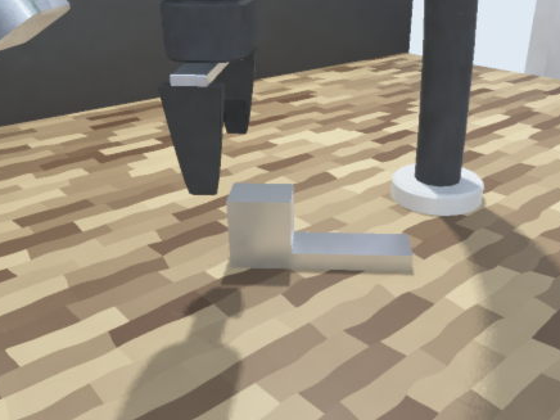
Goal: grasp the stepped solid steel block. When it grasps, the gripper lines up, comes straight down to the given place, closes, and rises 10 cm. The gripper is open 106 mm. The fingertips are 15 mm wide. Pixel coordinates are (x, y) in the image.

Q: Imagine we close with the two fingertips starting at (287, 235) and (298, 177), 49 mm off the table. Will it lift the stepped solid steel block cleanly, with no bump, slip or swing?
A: Yes.
